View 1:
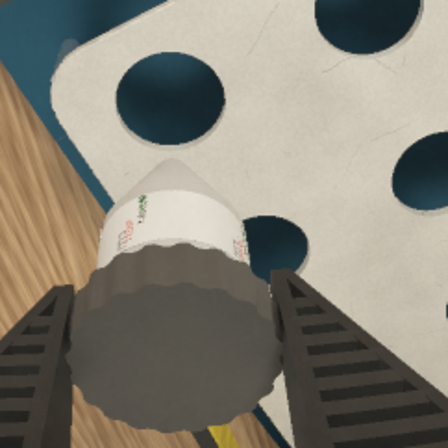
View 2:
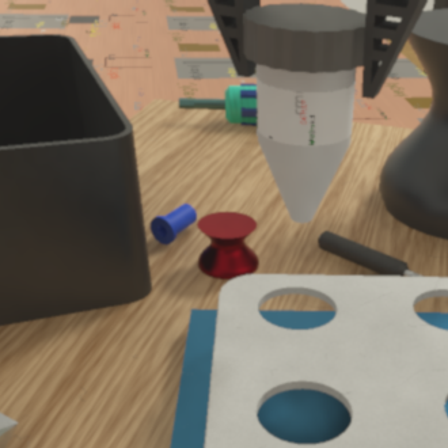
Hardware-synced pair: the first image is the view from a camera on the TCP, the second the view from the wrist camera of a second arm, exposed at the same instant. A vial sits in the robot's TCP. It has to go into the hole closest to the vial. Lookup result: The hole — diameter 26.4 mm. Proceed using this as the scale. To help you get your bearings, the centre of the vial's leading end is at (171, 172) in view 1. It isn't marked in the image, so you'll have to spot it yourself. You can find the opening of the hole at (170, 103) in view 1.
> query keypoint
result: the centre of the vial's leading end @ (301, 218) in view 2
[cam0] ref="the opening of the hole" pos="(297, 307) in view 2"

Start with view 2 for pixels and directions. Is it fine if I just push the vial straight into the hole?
Yes. It's lined up and straight, so guide it straight in.
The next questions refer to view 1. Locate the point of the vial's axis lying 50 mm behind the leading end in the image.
(174, 349)
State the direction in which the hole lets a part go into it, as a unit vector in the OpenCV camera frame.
[-0.06, -0.49, 0.87]
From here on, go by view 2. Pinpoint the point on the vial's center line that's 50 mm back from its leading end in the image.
(307, 31)
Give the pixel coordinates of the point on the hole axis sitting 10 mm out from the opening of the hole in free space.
(298, 280)
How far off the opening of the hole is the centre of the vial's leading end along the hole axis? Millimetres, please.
31.3 mm
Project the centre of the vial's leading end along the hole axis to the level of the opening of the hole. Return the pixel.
(297, 307)
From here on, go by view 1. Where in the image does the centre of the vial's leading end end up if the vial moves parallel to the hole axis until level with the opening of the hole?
(170, 102)
